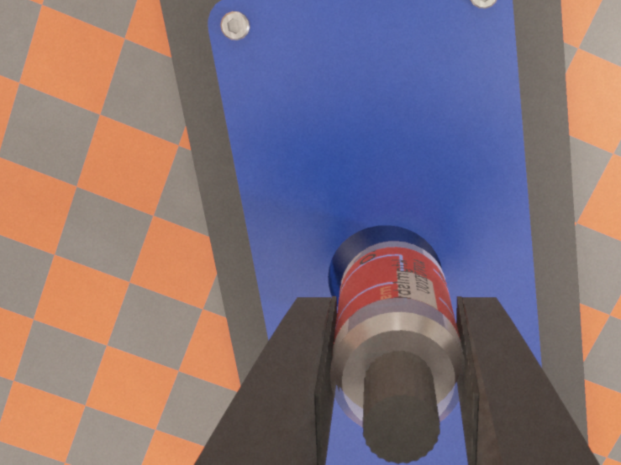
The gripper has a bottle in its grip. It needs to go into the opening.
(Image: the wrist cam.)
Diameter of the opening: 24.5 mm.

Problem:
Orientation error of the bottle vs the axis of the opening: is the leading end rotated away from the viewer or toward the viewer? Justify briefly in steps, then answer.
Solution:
Leading end at (393, 287)
30 mm back along its center line: (397, 362)
If it were straight, that would be at (394, 371)
The difference has a component of 8.3 px toward the viewer
At about 5.37 px/mm, that's 8.3 / 5.37 = 1.5 mm
Its back end leans asin(1.5 / 30) = 3° that way, so its leading end points away from the viewer
So: Away

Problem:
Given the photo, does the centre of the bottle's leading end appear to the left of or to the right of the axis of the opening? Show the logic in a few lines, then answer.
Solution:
Leading end at (393, 287), opening at (385, 278)
Gap along the axis ≈ 4.0 mm
Pushed straight in, it lands at (393, 278)
Its miss has a component of 7.8 px to the right
Scale that way ≈ 4.7 px/mm
Offset = 7.8 / 4.7 = 1.7 mm
So: Right

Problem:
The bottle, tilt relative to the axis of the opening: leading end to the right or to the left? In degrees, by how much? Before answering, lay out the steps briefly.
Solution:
Leading end at (393, 287)
30 mm back along its center line: (397, 362)
If it were straight, that would be at (394, 371)
The difference has a component of 3.0 px to the right
At about 6.09 px/mm, that's 3.0 / 6.09 = 0.5 mm
Its back end leans asin(0.5 / 30) = 1° that way, so its leading end points to the left
So: Left, 1°

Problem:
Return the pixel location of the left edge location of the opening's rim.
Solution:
(328, 279)

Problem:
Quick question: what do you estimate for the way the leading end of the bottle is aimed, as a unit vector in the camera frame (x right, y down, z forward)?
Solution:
[-0.03, -0.21, 0.98]

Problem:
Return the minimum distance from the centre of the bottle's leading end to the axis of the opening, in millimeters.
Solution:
1.7 mm
